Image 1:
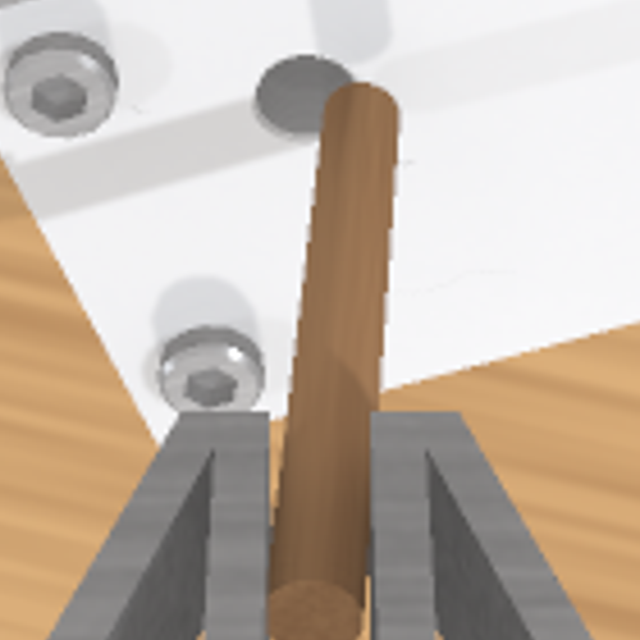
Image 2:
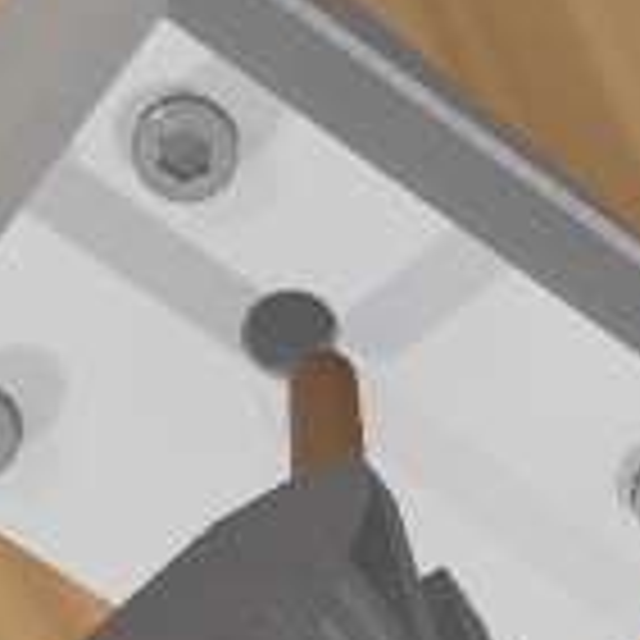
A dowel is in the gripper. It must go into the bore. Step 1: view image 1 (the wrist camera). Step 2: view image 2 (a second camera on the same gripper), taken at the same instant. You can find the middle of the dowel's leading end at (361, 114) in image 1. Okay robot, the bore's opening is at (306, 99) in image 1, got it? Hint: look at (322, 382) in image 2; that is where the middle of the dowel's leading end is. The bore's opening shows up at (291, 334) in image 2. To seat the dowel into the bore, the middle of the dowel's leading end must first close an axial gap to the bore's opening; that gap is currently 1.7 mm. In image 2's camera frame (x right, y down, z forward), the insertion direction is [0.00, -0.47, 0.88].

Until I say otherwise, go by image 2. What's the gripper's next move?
Tilt the dowel's rear end 6° away from the camera, pivoting on its tip. Shift the dowel 0.002 m left and 0.002 m toward the camera. Then push it straight in.
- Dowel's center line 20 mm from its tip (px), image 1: (338, 355)
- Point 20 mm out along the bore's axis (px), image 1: (304, 362)
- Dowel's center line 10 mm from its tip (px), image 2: (326, 443)
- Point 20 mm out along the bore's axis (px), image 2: (284, 493)
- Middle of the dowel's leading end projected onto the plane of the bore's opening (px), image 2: (323, 370)
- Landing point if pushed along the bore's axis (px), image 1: (361, 95)
